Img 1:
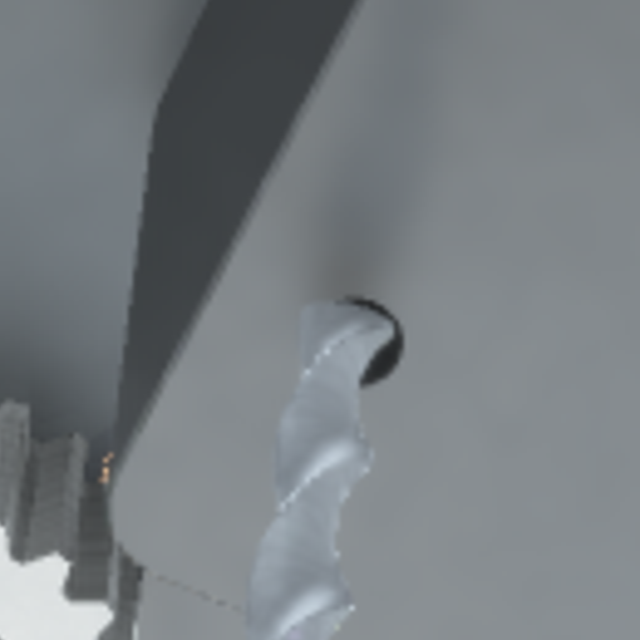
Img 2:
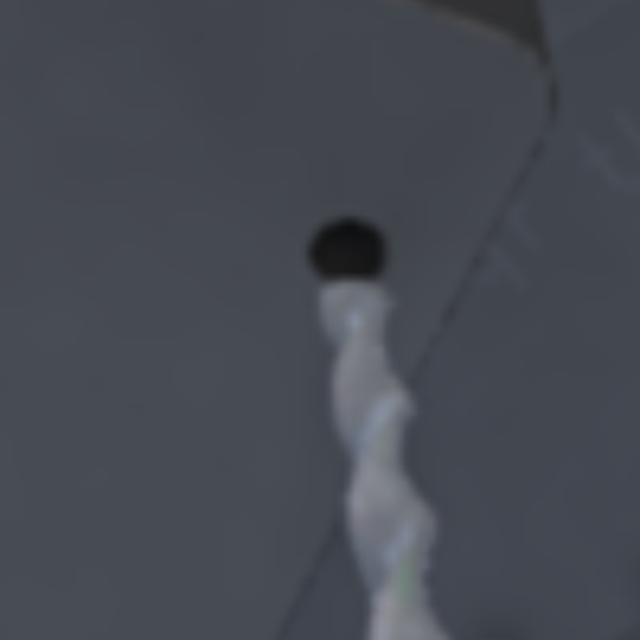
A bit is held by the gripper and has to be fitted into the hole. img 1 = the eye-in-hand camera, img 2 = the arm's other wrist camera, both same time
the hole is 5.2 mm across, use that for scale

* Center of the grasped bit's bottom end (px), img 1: (346, 323)
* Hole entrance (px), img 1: (354, 343)
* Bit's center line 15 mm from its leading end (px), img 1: (320, 479)
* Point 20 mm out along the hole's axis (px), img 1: (351, 562)
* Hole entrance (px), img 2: (348, 253)
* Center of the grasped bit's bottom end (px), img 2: (356, 296)
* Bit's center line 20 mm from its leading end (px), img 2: (384, 470)
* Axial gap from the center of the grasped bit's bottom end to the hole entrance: 2 mm
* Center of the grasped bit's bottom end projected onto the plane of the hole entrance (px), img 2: (356, 282)
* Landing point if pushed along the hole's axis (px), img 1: (347, 304)

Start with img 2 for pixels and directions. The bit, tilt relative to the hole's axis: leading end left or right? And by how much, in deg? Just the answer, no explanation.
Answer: 4 deg left

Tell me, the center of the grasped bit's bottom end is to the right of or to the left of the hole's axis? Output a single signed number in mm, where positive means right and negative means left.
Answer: 1

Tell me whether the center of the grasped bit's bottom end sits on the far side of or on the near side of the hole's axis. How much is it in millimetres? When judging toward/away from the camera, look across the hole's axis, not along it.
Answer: 2 mm to the far side
